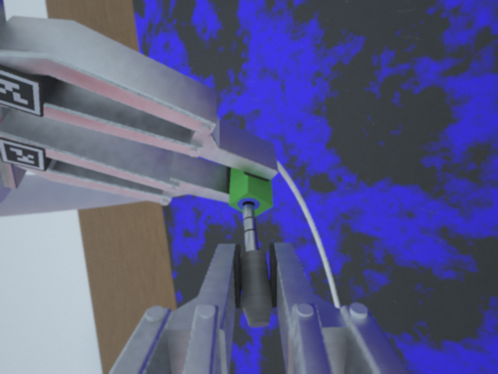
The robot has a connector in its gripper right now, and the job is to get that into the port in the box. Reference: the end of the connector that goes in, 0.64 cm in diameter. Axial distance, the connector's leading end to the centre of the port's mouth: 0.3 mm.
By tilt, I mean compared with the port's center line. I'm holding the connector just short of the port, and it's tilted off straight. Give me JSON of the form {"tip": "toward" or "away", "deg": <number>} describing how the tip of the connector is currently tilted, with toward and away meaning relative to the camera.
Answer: {"tip": "away", "deg": 1.8}
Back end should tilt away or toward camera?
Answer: away
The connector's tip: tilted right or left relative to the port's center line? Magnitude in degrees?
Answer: 4.6 degrees left
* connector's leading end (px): (248, 206)
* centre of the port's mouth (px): (248, 204)
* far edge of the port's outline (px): (248, 208)
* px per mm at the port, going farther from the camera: 1.0
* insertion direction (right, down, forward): [0.00, -0.78, 0.63]
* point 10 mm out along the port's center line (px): (248, 220)
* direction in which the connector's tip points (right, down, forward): [-0.08, -0.75, 0.65]
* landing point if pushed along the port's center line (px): (248, 205)
